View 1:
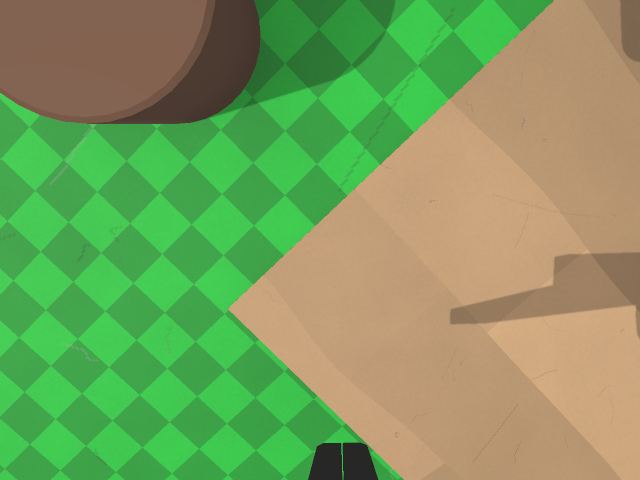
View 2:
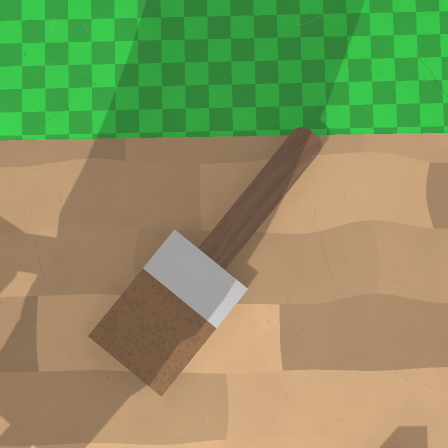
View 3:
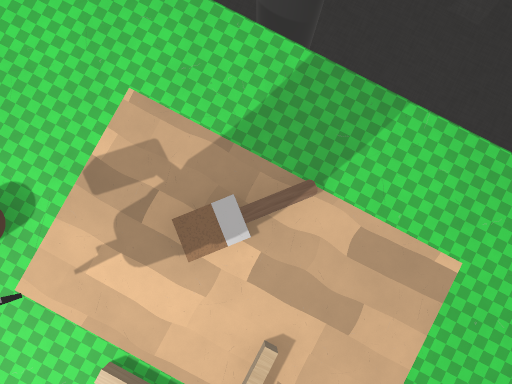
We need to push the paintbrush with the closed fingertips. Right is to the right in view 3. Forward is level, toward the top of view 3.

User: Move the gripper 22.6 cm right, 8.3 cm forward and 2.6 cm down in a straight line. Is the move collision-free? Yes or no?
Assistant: Yes
